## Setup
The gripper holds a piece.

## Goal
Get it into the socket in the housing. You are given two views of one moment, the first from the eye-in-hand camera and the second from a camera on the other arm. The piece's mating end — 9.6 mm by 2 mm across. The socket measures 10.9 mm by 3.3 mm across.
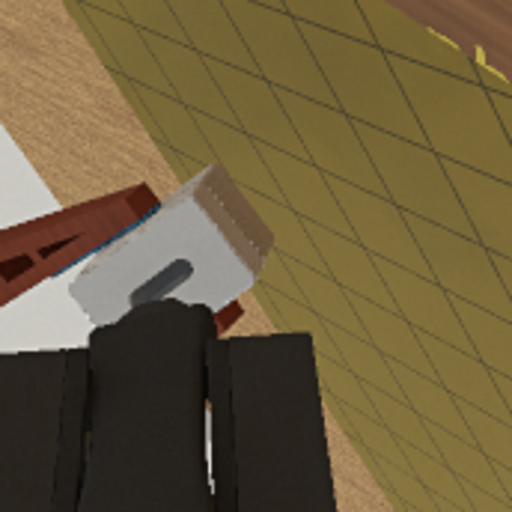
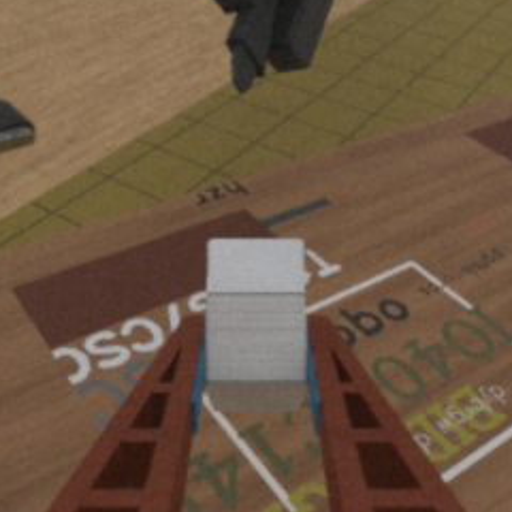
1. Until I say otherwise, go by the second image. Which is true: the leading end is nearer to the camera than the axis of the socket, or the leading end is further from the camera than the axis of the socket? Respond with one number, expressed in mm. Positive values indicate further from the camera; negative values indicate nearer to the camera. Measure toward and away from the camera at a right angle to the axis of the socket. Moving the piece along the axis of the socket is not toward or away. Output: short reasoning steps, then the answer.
The second image: leading end at [238, 87], socket at [256, 263]
The first image: leading end at [154, 305], socket at [160, 284]
Let g be the gap along the axis, d the offset away from the second image's camera, and s the offset to the right in the second image
s ≈ -3.9 mm
In the second image it looks 39.9 mm out along the axis: 0.93 g - 0.37 d - 0.01 s = 39.9
In the first image it looks 2.3 mm out along the axis: 0.33 g - 0.9 d + 0.3 s = 2.3
Solving: g = 48.4 mm, d = 13.9 mm
Answer: 13.9

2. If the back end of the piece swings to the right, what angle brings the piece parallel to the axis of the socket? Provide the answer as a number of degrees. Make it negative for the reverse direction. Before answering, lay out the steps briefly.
Leading end at [238, 87]
20 mm back along its center line: [254, 22]
If it were straight, that would be at [238, 17]
The difference has a component of 16.0 px to the right
At about 4.17 px/mm, that's 16.0 / 4.17 = 3.8 mm
Its back end leans asin(3.8 / 20) = 11° that way, so its leading end points to the left
Answer: -11

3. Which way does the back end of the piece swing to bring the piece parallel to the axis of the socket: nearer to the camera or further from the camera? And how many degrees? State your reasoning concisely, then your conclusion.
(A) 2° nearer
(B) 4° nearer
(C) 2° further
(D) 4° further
Leading end at [238, 87]
20 mm back along its center line: [254, 22]
If it were straight, that would be at [238, 17]
The difference has a component of 3.5 px further from the camera
At about 2.75 px/mm, that's 3.5 / 2.75 = 1.3 mm
Its back end leans asin(1.3 / 20) = 4° that way, so its leading end points nearer to the camera
Answer: B

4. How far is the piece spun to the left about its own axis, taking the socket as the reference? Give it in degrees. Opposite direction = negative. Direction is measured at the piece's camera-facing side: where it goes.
25

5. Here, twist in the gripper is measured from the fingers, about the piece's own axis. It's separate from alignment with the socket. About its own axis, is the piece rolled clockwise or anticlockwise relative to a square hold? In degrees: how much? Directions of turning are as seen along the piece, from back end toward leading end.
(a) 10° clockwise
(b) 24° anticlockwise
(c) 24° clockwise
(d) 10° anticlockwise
d
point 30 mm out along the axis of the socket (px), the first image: [116, 351]
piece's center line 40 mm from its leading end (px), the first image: [146, 482]
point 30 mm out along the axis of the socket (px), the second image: [256, 122]
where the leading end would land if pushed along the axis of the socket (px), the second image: [235, 288]
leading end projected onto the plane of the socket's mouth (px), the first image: [218, 207]
